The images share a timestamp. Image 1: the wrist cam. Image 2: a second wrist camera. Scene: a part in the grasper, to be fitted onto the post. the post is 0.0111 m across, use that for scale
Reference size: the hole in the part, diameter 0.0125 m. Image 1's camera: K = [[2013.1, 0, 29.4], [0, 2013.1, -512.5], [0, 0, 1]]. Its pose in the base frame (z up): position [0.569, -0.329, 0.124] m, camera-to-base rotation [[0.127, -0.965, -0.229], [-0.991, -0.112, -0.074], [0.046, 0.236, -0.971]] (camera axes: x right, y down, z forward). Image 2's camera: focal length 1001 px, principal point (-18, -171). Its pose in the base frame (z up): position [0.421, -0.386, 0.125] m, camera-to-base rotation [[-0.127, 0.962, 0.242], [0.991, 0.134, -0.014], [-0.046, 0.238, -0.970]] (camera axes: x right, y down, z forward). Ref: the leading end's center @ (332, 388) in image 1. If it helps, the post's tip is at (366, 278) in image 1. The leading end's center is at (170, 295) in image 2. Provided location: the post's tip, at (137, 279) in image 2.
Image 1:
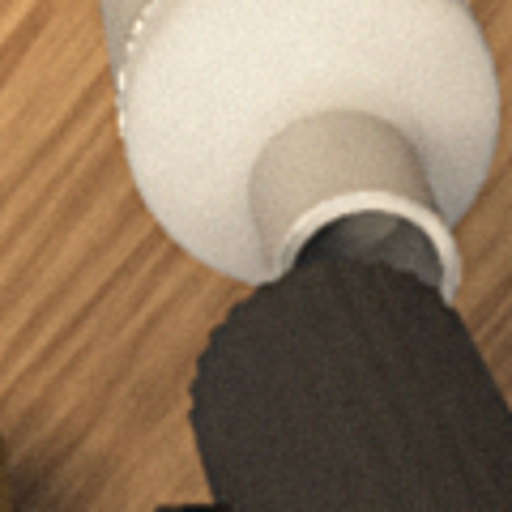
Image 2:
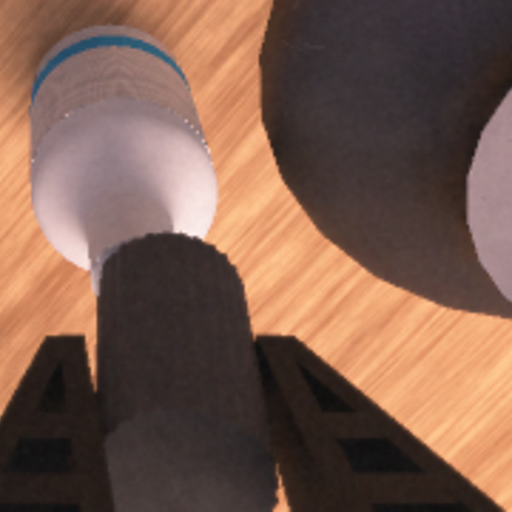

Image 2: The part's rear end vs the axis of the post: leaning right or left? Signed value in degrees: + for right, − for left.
-5
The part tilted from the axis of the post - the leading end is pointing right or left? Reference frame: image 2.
Right
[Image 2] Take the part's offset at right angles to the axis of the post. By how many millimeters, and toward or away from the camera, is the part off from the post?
2.1 mm toward the camera.
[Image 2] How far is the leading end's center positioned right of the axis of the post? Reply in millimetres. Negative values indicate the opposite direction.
3.5
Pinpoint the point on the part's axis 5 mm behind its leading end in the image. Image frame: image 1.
(357, 450)
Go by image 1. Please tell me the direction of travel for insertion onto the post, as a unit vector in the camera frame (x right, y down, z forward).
[-0.05, -0.24, 0.97]
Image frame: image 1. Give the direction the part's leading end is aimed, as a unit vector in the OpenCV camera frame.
[-0.13, -0.23, 0.96]
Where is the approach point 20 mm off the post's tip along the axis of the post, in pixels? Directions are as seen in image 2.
(157, 413)
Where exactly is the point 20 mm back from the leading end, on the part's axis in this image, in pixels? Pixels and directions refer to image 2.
(181, 441)
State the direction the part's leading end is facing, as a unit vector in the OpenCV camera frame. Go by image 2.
[0.13, -0.24, 0.96]
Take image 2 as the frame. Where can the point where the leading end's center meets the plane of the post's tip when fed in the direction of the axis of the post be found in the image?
(163, 260)
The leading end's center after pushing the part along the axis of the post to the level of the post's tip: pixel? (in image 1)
(312, 320)
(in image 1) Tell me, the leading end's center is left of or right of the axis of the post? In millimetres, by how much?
Left, 3.7 mm
